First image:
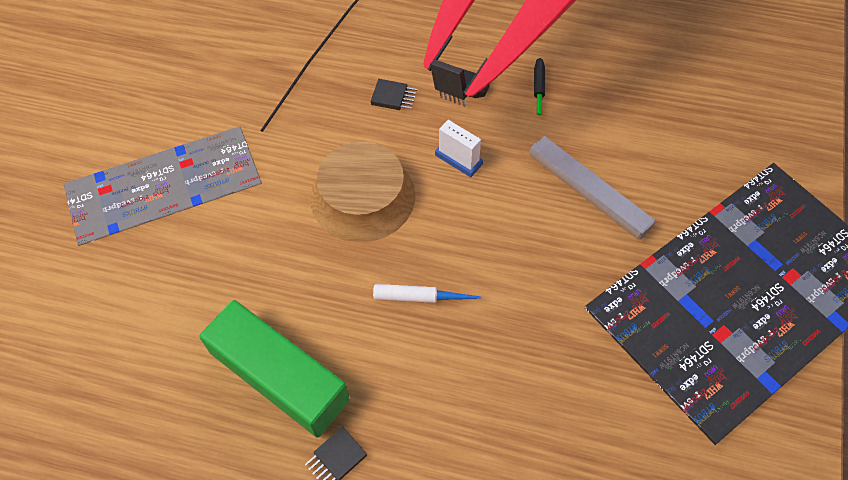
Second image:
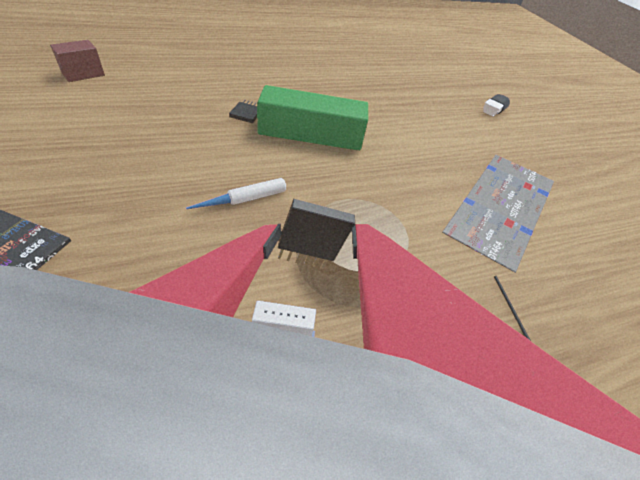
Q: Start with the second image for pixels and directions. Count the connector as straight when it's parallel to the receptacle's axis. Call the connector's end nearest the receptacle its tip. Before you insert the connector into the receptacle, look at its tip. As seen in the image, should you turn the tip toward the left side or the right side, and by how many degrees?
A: The right side, 11 degrees
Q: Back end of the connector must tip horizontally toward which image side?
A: Left
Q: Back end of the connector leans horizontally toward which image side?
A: Right
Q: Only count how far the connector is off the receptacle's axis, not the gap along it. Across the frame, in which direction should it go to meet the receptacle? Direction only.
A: left
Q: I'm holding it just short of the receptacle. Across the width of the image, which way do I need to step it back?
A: To the left.
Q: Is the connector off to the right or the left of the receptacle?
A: It's off to the right.
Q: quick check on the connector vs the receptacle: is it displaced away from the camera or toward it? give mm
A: away from the camera, 4 mm
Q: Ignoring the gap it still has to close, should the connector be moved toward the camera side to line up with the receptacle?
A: Yes
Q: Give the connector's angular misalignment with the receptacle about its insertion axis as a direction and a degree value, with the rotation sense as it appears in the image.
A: anticlockwise 3 deg
